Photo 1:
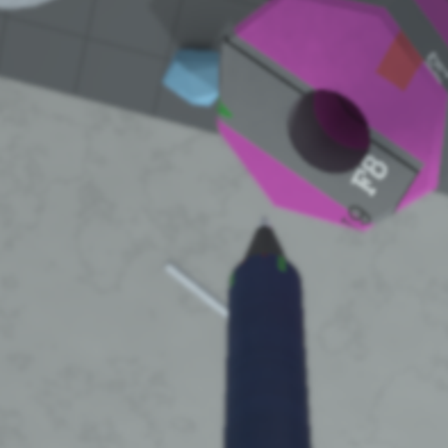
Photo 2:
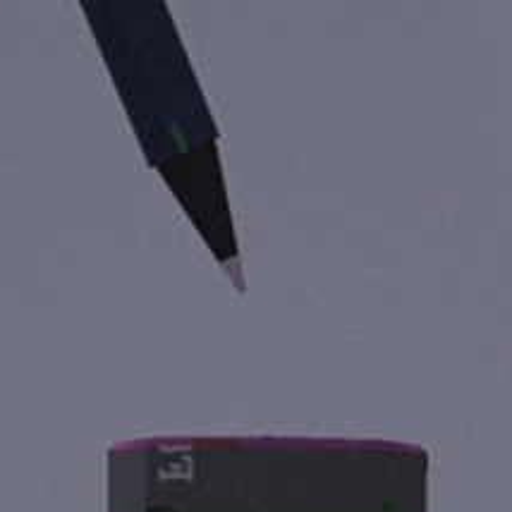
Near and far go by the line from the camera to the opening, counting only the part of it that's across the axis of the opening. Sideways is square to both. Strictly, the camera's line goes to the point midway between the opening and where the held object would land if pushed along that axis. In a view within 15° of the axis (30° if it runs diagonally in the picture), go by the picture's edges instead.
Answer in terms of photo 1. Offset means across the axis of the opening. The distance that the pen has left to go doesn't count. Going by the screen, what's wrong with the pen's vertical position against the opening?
It's low
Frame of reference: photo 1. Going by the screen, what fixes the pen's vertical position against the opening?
Bring it higher
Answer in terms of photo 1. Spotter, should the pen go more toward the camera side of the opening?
Yes
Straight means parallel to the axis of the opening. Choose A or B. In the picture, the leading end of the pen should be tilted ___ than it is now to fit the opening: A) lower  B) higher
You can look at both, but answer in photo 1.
A
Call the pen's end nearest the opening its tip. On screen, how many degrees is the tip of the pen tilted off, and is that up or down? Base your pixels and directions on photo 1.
19.9°, up
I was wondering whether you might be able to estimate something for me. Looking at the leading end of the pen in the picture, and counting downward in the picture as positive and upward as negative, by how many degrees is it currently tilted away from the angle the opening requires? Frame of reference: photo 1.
-19.9°
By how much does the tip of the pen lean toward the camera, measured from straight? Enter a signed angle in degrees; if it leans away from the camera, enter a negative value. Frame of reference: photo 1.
-17.9°
